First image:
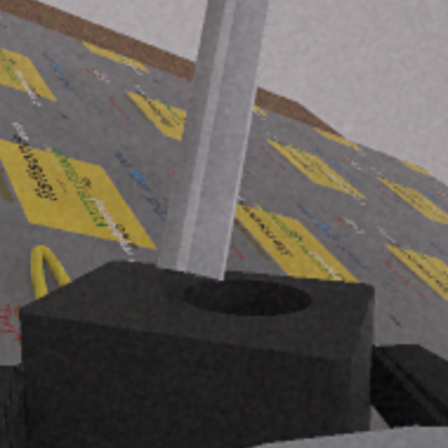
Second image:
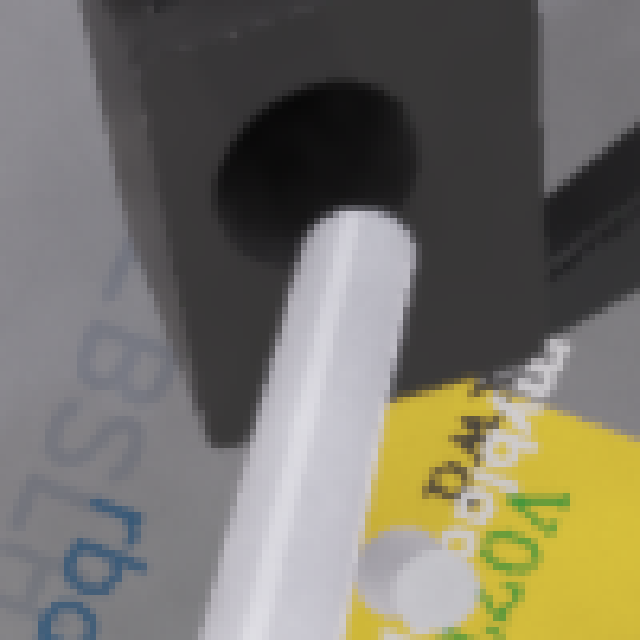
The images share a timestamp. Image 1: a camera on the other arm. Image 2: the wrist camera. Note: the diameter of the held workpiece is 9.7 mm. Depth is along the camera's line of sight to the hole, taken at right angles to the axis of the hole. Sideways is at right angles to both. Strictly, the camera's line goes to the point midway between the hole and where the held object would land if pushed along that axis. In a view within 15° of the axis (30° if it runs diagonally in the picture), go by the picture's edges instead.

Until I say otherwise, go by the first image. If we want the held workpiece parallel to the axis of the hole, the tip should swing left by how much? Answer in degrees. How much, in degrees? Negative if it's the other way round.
-10

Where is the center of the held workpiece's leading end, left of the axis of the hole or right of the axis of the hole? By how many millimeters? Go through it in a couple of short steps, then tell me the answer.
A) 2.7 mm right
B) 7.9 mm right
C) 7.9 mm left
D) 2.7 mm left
Tip at [189, 275], hole at [245, 296]
Gap along the axis ≈ 2.9 mm
Pushed straight in, it lands at [189, 294]
Its miss has a component of 55.7 px left
Scale that way ≈ 7.05 px/mm
Offset = 55.7 / 7.05 = 7.9 mm
Final answer: C

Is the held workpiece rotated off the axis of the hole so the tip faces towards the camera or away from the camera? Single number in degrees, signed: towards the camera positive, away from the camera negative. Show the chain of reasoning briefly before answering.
If it were straight, the held workpiece would be seen about 75° from end-on
It's seen about 94° from end-on
Its rear end leans 94 - 75 = 19° away from the camera, so its tip points towards the camera
Final answer: 19
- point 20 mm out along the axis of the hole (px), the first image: [245, 158]
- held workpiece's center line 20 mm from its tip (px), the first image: [213, 145]
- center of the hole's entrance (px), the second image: [316, 177]
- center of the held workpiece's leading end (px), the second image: [356, 258]
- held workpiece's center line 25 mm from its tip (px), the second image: [321, 415]
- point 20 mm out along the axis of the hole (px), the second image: [380, 293]
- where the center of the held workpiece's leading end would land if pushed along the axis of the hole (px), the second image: [348, 242]
